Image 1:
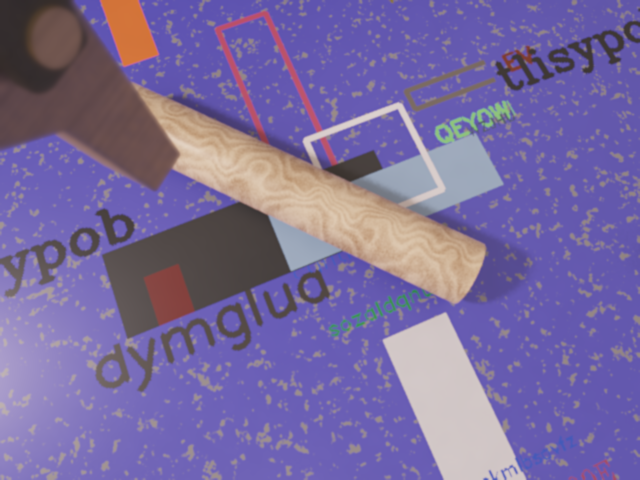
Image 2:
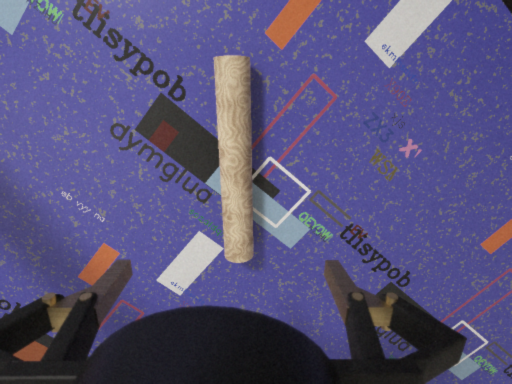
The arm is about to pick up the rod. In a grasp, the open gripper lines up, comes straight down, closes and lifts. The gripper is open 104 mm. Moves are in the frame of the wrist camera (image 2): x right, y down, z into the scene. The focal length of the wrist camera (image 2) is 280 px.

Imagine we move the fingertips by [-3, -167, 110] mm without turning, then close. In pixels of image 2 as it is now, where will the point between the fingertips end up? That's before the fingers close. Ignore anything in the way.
[237, 56]

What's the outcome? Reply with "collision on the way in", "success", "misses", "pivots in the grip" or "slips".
success

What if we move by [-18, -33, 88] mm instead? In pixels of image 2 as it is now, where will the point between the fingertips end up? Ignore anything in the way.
[217, 201]

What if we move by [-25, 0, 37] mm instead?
[197, 252]
